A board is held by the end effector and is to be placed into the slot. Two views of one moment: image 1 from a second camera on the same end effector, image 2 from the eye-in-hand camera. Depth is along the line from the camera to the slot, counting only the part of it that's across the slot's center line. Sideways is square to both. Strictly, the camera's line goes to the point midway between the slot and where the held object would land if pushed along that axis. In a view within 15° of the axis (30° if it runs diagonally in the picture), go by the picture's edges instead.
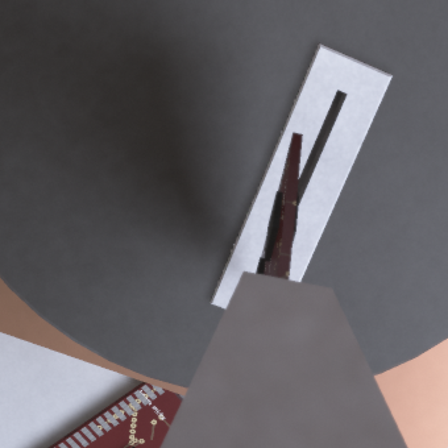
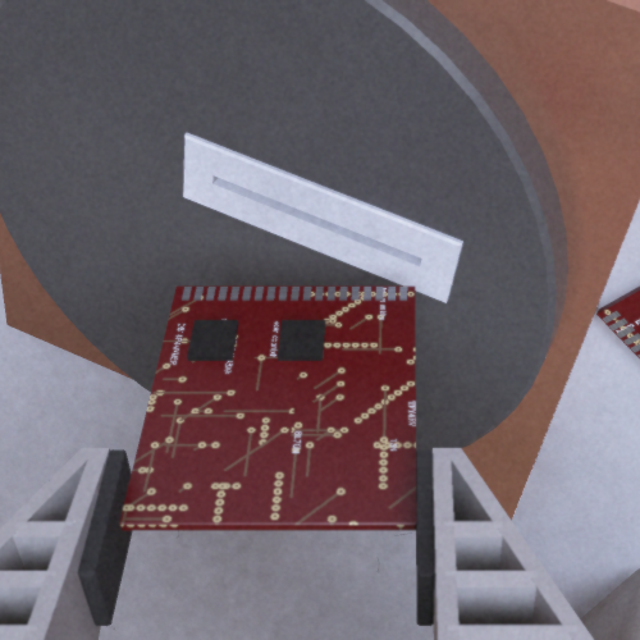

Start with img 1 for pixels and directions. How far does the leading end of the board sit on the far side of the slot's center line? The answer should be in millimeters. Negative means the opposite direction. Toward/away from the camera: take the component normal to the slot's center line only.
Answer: 1.6
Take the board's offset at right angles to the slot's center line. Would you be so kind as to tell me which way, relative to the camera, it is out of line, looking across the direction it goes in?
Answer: Away from the camera
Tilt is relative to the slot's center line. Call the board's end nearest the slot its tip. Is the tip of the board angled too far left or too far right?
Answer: Too far right
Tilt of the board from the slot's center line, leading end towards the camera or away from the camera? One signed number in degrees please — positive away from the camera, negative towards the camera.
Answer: -21
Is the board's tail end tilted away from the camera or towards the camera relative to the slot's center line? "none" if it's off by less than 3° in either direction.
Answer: away
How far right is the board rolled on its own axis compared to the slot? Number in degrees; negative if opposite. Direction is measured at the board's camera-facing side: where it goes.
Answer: -10
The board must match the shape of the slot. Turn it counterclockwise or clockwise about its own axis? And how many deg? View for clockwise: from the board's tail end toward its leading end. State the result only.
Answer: 10° clockwise
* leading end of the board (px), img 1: (273, 226)
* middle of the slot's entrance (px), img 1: (298, 193)
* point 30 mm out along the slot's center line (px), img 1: (302, 248)
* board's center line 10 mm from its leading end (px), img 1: (269, 265)
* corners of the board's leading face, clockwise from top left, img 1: (292, 132), (302, 134), (256, 309), (248, 307)
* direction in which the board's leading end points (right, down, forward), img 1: [0.00, -0.67, 0.74]
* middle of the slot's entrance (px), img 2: (315, 220)
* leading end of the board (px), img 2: (296, 288)
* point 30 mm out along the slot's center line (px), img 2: (233, 326)
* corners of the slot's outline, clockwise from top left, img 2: (213, 175), (421, 258), (419, 266), (212, 183)
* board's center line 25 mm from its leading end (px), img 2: (284, 393)
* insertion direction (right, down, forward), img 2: [0.37, -0.63, 0.68]
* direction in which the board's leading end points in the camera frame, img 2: [0.00, -0.67, 0.74]
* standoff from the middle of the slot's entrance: 13.7 mm
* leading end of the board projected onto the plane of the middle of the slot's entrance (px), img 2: (330, 242)
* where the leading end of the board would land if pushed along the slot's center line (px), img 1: (273, 202)
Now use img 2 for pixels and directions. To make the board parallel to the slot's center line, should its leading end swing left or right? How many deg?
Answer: 18° right
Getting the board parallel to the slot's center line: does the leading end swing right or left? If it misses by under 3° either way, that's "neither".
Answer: right
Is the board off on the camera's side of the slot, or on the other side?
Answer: the other side
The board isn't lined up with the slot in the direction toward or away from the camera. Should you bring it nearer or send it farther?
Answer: Nearer
